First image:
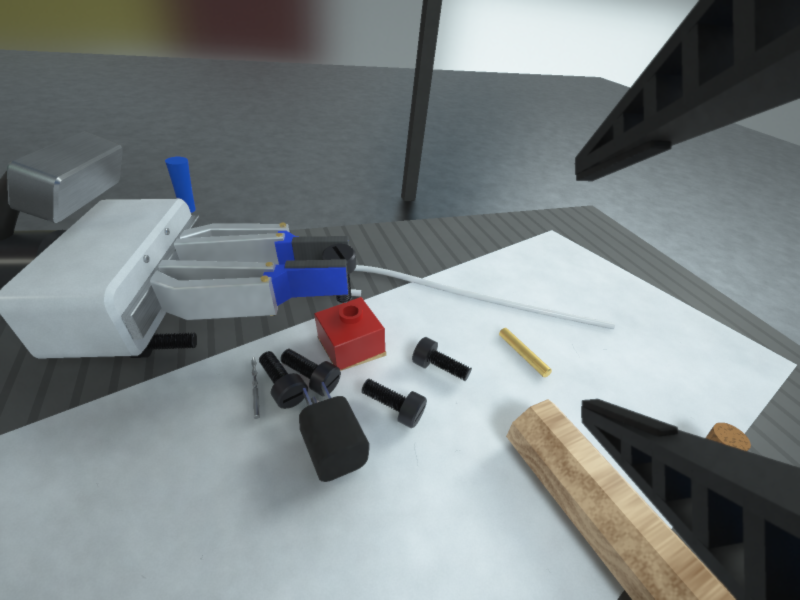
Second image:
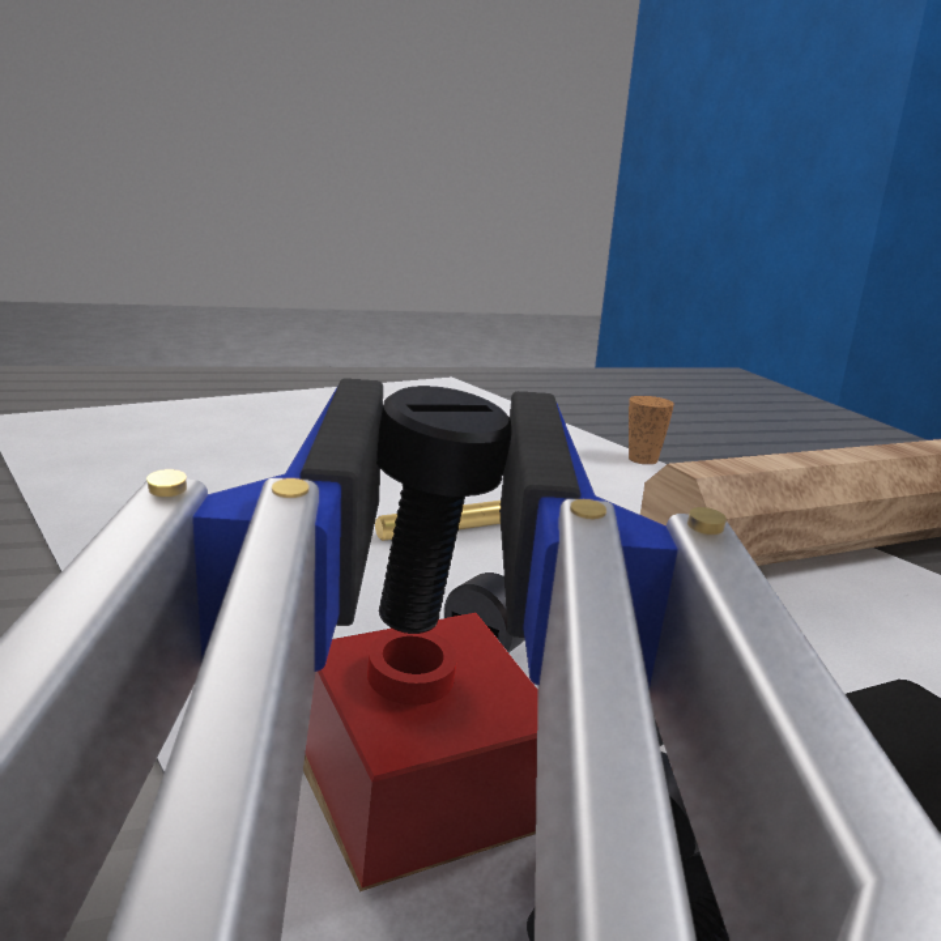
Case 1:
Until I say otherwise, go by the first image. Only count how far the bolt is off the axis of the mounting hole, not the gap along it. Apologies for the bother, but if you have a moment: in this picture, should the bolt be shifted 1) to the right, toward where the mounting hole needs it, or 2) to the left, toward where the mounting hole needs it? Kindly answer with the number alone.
1

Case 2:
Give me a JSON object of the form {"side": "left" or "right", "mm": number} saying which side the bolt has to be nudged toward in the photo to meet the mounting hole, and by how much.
{"side": "right", "mm": 4.0}

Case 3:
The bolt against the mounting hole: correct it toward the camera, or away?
toward the camera

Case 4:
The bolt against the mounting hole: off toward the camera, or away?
away

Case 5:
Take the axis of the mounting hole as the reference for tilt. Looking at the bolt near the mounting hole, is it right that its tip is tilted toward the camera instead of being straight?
No
